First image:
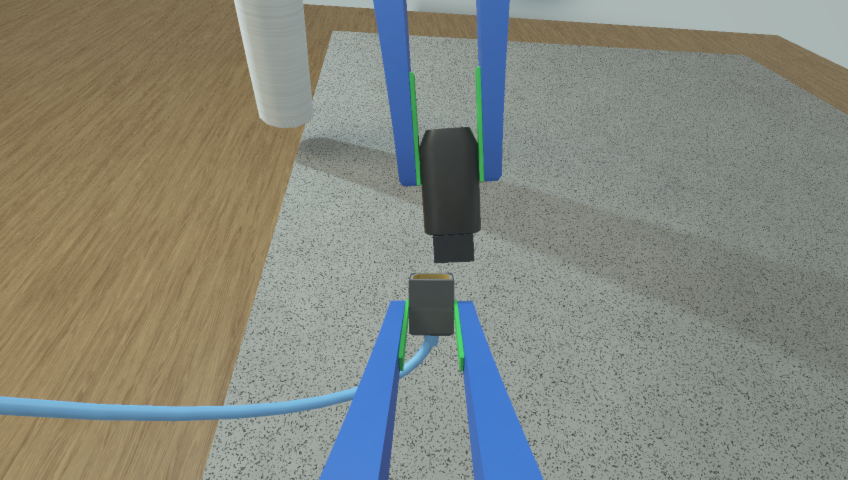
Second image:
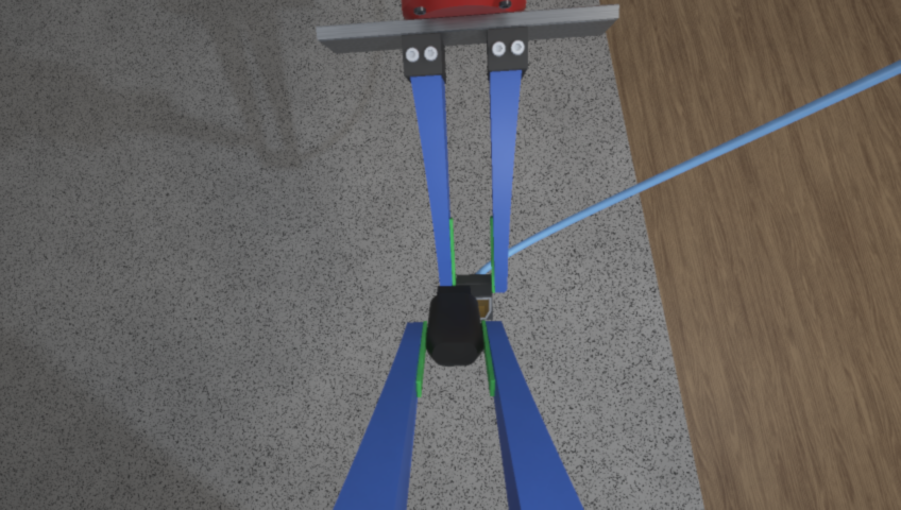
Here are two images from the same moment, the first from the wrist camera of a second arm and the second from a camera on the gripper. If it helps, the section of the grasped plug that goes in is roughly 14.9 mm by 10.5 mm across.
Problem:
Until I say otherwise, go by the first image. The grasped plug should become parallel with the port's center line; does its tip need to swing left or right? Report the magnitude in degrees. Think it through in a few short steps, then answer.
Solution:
Tip at (454, 258)
30 mm back along its center line: (450, 180)
If it were straight, that would be at (454, 180)
The difference has a component of 4.7 px left
At about 2.69 px/mm, that's 4.7 / 2.69 = 1.7 mm
Its tail end leans asin(1.7 / 30) = 3° that way, so its tip points right
=> Left, 3 degrees
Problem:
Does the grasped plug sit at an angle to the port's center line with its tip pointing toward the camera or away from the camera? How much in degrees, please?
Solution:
Away, 7 degrees
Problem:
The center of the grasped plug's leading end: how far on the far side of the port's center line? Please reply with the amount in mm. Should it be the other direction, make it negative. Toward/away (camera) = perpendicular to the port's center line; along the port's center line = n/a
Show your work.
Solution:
The first image: tip at (454, 258), port at (431, 276)
The second image: tip at (453, 295), port at (473, 308)
Let g be the gap along the axis, d the offset away from the first image's camera, and s the offset to the right in the first image
s ≈ 9.0 mm
In the first image it looks 6.7 mm out along the axis: 0.98 g + 0.2 d - 0.01 s = 6.7
In the second image it looks -5.9 mm out along the axis: 0.56 g + 0.83 d + 0.01 s = -5.9
Solving: g = 9.7 mm, d = -13.8 mm
=> -13.8
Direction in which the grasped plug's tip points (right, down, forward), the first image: [0.06, 0.97, 0.22]
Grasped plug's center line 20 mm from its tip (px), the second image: (454, 316)
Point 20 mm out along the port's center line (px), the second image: (473, 333)
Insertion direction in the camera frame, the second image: [0.06, -0.44, 0.89]
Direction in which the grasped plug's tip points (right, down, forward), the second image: [0.00, -0.34, 0.94]
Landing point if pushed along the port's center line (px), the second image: (454, 284)
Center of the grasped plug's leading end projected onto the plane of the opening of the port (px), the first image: (453, 283)
